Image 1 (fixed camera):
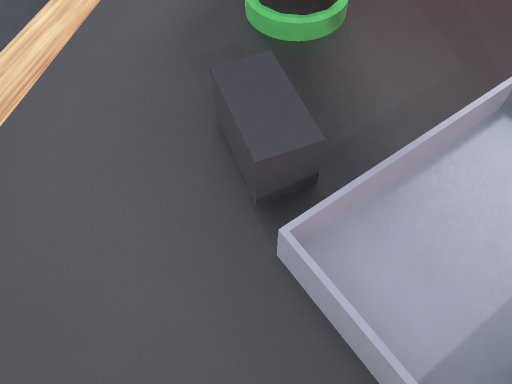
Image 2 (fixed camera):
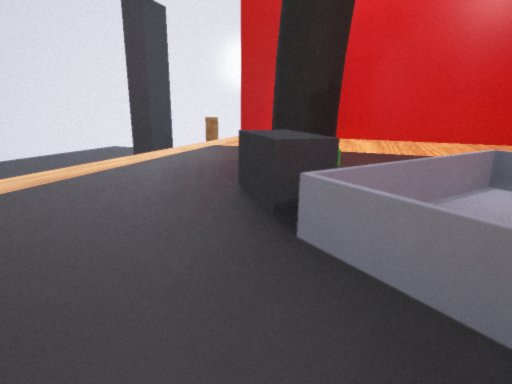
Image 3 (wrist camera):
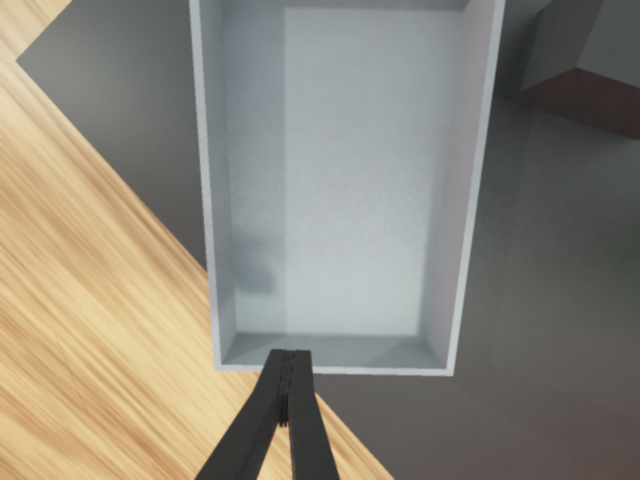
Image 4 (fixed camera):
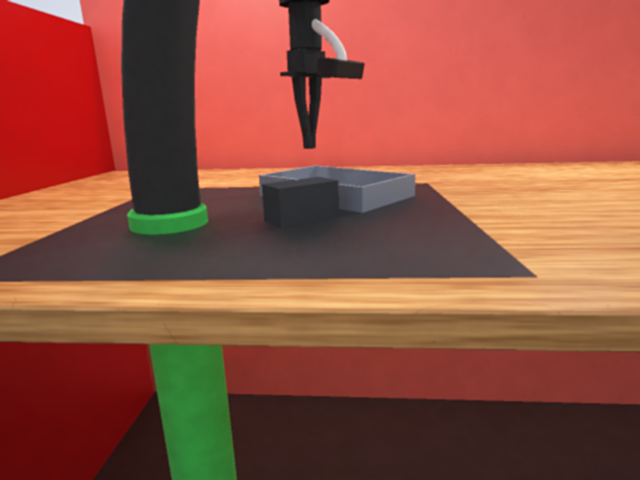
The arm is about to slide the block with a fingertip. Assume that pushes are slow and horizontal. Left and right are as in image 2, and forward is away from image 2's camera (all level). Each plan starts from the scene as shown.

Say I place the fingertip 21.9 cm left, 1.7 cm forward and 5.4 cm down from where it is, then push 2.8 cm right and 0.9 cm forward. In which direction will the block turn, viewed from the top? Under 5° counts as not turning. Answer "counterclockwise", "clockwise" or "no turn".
counterclockwise

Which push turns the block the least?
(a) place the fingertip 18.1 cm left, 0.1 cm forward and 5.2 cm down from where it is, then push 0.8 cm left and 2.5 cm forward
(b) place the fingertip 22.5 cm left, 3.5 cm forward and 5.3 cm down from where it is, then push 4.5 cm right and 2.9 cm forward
(a)

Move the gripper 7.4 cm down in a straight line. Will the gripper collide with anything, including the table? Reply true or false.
true

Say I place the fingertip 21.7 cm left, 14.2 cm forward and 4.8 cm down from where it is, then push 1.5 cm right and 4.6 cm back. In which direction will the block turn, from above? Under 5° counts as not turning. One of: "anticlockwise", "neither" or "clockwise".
neither

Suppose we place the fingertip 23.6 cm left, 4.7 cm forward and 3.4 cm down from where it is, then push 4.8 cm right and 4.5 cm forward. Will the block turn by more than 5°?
Yes.

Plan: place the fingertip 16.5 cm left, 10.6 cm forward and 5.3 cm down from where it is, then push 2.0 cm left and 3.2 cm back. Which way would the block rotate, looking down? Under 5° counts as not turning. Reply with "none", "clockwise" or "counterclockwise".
counterclockwise

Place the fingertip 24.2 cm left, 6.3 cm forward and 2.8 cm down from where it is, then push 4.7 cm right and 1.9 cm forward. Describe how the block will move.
It slides, and turns clockwise by about 35° (seen from above).

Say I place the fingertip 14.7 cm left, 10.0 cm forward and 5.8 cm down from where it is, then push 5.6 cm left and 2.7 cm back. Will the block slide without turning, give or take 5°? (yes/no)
no

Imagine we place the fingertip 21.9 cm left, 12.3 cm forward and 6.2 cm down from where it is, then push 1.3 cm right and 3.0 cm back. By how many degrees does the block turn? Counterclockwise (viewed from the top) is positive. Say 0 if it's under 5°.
0

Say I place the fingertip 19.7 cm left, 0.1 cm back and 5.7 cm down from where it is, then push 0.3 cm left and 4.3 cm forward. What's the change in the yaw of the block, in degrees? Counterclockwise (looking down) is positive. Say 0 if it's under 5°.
-12
